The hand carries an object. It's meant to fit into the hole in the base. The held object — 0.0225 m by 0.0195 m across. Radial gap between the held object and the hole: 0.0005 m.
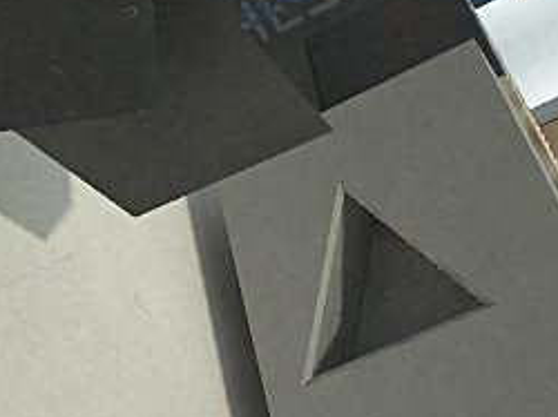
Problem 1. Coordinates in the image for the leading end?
(223, 121)

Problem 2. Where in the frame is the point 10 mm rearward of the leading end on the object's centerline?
(171, 71)

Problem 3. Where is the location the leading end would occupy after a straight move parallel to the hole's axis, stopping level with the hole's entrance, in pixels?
(361, 232)

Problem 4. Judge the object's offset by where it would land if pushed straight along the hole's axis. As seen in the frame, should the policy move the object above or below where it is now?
Below

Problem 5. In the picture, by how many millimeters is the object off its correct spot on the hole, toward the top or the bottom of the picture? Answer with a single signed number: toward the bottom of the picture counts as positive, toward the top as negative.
-7.1 mm

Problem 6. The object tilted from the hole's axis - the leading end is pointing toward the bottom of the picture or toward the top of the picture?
Down

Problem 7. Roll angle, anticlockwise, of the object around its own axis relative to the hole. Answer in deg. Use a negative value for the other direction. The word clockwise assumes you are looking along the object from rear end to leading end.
-2.6

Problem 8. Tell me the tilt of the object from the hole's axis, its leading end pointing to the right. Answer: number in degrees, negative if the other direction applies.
1.5

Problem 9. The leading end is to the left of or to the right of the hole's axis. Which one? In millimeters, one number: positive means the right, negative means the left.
-1.3
